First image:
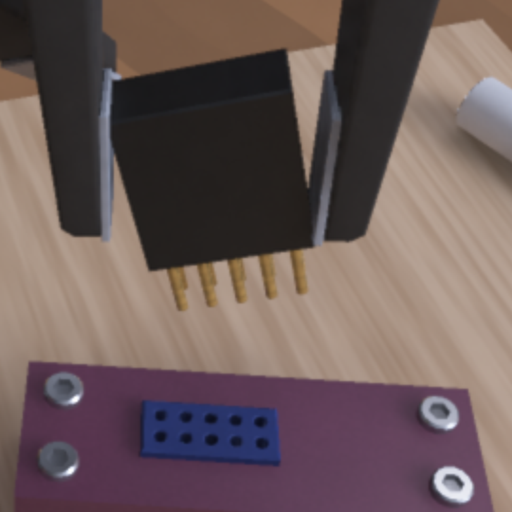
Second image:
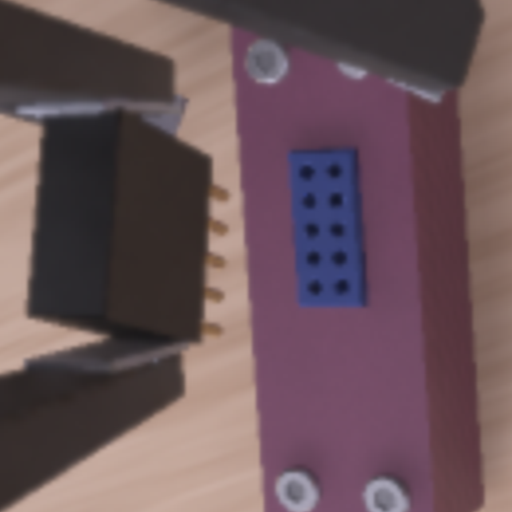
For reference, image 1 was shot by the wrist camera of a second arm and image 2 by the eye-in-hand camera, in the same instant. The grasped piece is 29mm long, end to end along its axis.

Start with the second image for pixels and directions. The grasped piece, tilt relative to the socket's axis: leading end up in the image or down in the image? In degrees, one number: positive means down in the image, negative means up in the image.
15
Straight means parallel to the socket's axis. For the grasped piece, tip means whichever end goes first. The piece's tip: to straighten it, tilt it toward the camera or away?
Toward, by 10°.
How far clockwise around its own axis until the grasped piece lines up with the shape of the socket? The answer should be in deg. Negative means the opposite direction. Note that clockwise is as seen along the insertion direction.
0
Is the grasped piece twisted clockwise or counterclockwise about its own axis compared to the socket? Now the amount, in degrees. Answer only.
0°
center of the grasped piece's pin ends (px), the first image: [241, 288]
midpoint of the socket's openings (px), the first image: [210, 428]
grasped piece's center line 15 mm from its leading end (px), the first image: [219, 190]
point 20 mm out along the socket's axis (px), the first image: [230, 339]
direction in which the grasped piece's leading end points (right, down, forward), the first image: [0.25, 0.70, 0.66]
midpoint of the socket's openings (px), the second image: [324, 229]
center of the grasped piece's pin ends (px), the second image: [204, 263]
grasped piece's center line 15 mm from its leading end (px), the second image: [141, 238]
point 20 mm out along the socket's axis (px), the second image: [247, 250]
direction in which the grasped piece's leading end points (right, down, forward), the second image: [0.45, 0.22, 0.87]
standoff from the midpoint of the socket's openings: 29.7 mm
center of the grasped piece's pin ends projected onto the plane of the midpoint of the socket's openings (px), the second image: [324, 229]
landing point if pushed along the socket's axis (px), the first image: [210, 427]
